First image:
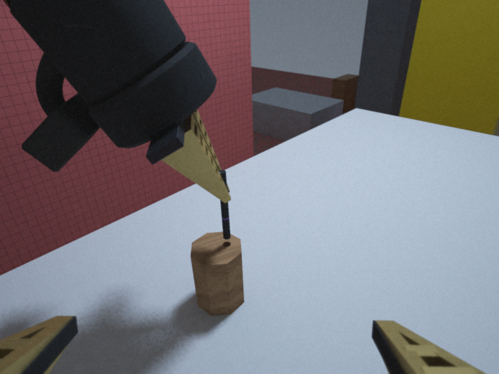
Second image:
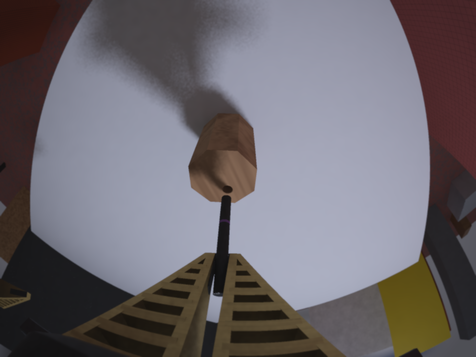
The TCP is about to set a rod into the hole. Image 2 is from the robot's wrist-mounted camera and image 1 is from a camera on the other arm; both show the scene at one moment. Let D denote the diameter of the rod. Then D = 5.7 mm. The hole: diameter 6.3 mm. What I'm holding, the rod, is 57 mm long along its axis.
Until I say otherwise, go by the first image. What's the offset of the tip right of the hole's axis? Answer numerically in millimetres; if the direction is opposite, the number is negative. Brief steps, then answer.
Tip at [227, 237], hole at [226, 244]
Gap along the axis ≈ 6.9 mm
Pushed straight in, it lands at [227, 244]
Its miss has a component of 0.9 px right
Scale that way ≈ 1.26 px/mm
Offset = 0.9 / 1.26 = 0.7 mm
=> 0.7

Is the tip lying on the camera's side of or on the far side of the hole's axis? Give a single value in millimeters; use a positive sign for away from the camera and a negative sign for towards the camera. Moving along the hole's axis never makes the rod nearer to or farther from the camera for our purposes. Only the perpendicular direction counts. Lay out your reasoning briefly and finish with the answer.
The first image: tip at [227, 237], hole at [226, 244]
The second image: tip at [226, 198], hole at [227, 189]
Let g be the gap along the axis, d the offset away from the first image's camera, and s the offset to the right in the first image
s ≈ 0.7 mm
In the first image it looks 5.3 mm out along the axis: 0.78 g + 0.63 d = 5.3
In the second image it looks -0.1 mm across the axis (right is positive): 1.0 d + 0.09 s = -0.1
Solving: g = 6.9 mm, d = -0.2 mm
=> -0.2

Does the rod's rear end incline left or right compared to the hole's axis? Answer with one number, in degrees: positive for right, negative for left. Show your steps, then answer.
Tip at [227, 237]
50 mm back along its center line: [222, 180]
If it were straight, that would be at [222, 181]
The difference has a component of 0.0 px left
At about 1.41 px/mm, that's 0.0 / 1.41 = 0.0 mm
Its rear end leans asin(0.0 / 50) = 0° that way
=> 0

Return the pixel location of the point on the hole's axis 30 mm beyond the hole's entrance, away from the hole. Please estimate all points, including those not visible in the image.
[224, 212]

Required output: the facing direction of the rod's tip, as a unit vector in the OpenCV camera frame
[0.03, 0.87, 0.48]

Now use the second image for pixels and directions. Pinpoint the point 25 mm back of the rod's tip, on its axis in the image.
[223, 233]

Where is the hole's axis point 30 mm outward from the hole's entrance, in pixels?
[223, 229]

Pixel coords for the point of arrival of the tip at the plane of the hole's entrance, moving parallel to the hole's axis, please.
[227, 190]
